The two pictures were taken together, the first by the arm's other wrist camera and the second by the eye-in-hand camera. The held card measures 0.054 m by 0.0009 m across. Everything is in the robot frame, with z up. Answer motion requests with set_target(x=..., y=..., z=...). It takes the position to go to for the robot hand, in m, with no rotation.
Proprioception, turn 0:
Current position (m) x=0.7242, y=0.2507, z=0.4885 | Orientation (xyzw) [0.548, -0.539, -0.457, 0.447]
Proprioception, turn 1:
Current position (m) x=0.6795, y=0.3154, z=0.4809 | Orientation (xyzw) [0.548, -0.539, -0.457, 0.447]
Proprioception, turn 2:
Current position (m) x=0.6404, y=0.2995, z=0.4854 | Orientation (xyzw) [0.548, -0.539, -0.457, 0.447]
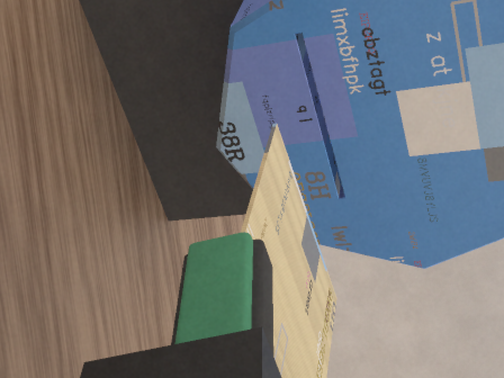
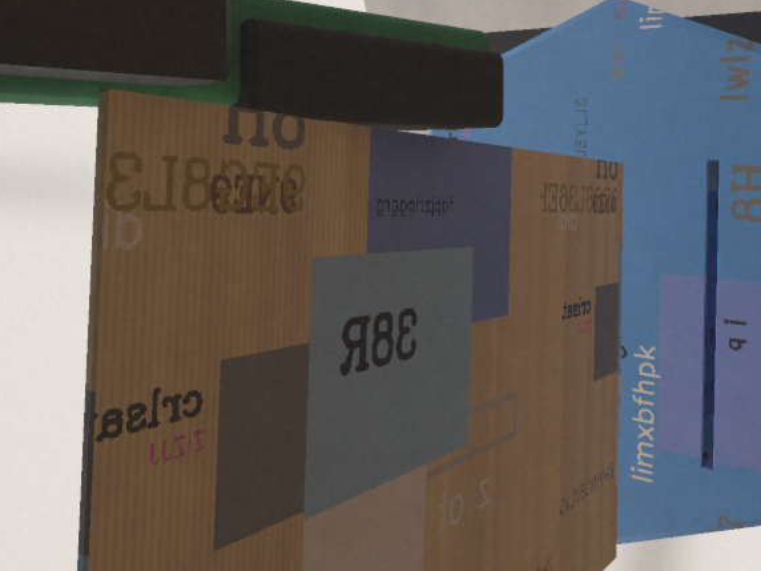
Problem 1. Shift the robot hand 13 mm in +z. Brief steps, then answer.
Now at x=0.6404, y=0.2995, z=0.4854
Move by x=0.0000, y=0.0000, z=0.0130
x: 0.6404 + 0.0000 = 0.6404
y: 0.2995 + 0.0000 = 0.2995
z: 0.4854 + 0.0130 = 0.4984
Final answer: set_target(x=0.6404, y=0.2995, z=0.4984)
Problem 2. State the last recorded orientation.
[0.548, -0.539, -0.457, 0.447]
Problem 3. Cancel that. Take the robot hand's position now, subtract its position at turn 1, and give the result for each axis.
x=-0.0391, y=-0.0159, z=0.0045
